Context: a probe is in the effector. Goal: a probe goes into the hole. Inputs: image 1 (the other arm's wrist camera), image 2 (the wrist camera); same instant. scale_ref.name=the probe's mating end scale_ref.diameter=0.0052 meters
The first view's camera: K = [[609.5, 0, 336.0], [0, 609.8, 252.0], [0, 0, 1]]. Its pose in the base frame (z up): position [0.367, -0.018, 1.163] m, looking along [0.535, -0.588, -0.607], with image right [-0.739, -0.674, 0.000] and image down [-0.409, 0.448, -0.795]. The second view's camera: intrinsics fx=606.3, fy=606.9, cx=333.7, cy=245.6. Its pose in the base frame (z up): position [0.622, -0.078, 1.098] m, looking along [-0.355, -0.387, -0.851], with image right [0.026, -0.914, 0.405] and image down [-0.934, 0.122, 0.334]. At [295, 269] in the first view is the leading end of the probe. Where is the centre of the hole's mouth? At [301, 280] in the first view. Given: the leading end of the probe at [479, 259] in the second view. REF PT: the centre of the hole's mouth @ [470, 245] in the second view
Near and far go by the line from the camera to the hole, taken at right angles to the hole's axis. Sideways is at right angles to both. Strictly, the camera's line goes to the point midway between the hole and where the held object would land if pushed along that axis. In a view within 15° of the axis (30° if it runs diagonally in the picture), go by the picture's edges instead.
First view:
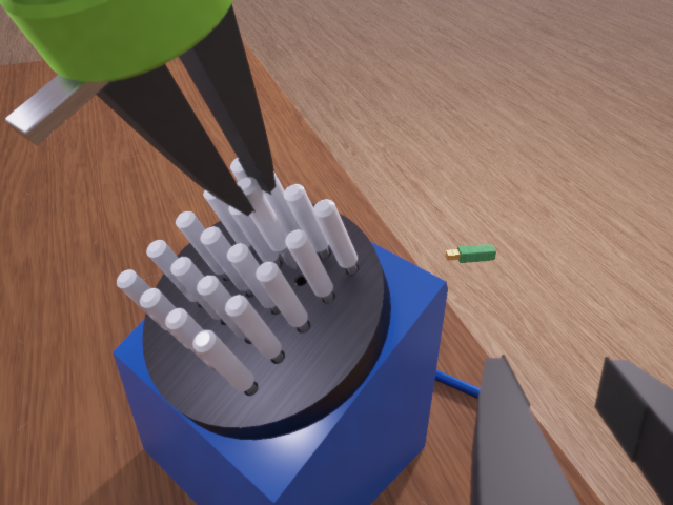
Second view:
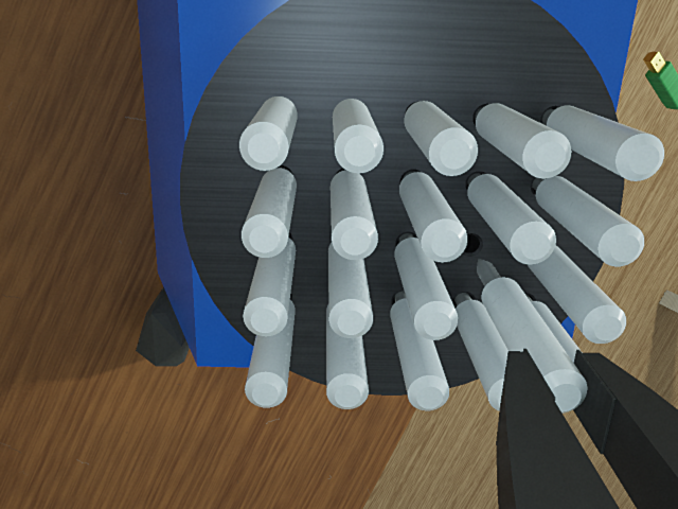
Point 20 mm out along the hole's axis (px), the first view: [289, 260]
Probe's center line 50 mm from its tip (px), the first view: [261, 212]
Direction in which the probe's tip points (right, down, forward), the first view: [0.26, 0.55, 0.79]
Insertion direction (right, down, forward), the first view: [0.27, 0.56, 0.79]
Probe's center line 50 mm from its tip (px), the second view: [530, 342]
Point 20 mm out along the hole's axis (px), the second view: [486, 269]
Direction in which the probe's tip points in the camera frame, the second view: [-0.01, -0.36, 0.93]
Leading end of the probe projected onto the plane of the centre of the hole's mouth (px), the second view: [470, 246]
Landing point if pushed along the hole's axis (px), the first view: [301, 280]
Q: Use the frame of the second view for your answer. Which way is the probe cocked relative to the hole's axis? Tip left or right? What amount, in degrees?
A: Right, 0.1°
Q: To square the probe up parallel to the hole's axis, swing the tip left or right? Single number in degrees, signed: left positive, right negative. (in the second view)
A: +0.1
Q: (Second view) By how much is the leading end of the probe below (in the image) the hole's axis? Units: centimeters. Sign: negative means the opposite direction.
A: +0.06
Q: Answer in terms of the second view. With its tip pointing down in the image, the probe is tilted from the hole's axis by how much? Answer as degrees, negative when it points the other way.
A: -0.4
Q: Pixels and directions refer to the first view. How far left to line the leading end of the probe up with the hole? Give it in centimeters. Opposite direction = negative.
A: +0.03
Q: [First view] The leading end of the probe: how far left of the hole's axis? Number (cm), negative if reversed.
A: -0.03
